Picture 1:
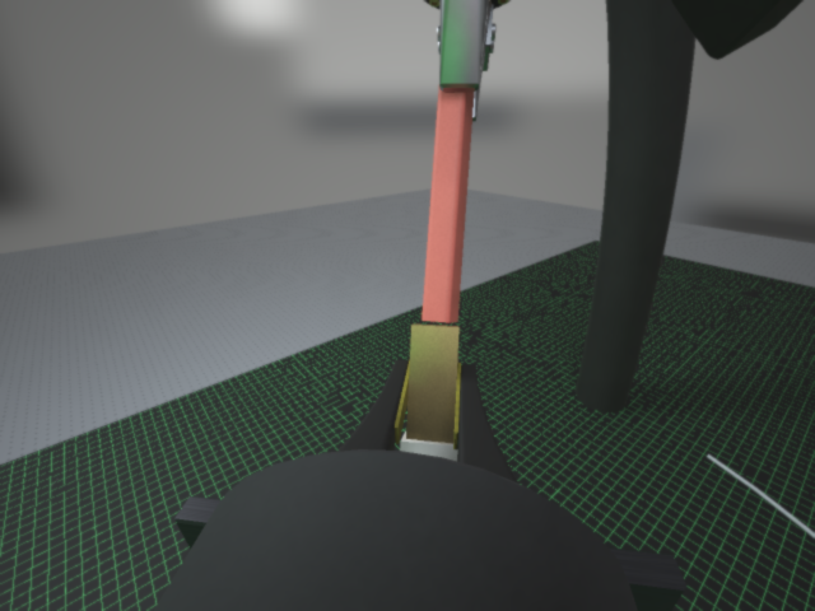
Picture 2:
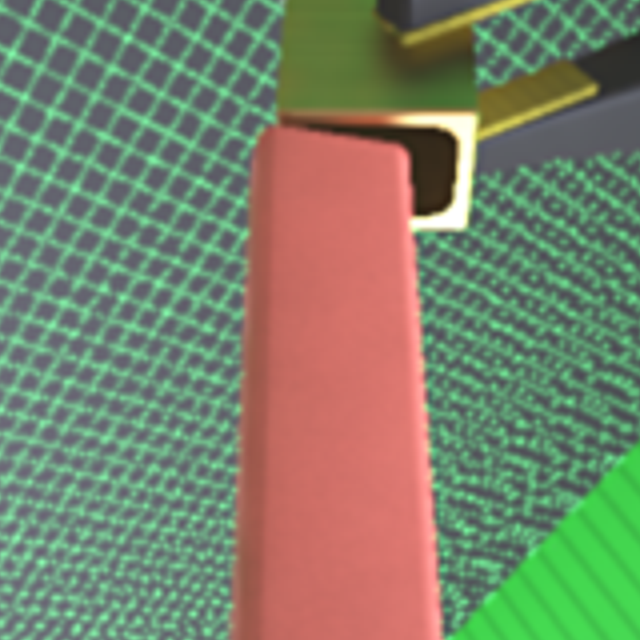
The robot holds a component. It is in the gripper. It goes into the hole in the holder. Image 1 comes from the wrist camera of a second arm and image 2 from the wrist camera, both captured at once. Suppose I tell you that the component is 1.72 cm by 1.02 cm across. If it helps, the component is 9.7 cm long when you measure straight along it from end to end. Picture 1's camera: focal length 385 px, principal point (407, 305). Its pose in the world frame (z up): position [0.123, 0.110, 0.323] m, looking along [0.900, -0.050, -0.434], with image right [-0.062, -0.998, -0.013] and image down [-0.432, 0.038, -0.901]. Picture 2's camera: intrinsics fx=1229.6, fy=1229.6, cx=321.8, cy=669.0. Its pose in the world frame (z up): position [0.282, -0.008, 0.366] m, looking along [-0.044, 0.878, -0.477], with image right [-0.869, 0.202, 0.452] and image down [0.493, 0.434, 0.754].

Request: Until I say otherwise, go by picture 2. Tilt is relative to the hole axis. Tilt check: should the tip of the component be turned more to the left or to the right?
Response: right

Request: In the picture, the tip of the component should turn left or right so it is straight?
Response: right

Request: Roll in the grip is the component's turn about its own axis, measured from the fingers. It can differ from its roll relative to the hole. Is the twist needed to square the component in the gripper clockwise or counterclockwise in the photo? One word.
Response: counterclockwise

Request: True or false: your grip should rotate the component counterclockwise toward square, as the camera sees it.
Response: True

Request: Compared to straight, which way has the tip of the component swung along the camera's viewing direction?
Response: Away from the camera

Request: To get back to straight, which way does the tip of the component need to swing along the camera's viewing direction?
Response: Toward the camera

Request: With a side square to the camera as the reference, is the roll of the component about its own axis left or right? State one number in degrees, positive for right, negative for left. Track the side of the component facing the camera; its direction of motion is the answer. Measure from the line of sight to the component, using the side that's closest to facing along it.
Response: 11.0

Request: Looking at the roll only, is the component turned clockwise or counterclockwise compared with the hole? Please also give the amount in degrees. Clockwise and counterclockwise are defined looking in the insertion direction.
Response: clockwise, 11.0 degrees
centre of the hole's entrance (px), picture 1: (437, 325)
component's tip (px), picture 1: (440, 321)
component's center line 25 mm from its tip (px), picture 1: (445, 253)
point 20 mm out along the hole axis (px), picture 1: (439, 269)
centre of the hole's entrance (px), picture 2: (374, 173)
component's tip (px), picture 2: (327, 175)
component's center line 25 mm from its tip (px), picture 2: (329, 325)
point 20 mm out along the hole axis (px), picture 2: (372, 293)
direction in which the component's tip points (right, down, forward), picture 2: [-0.01, -0.84, 0.54]
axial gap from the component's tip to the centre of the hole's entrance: 1.6 mm
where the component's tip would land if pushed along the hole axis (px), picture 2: (327, 166)
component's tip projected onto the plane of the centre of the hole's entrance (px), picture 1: (440, 325)

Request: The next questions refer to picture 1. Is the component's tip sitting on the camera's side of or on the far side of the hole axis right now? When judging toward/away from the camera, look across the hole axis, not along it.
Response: far side
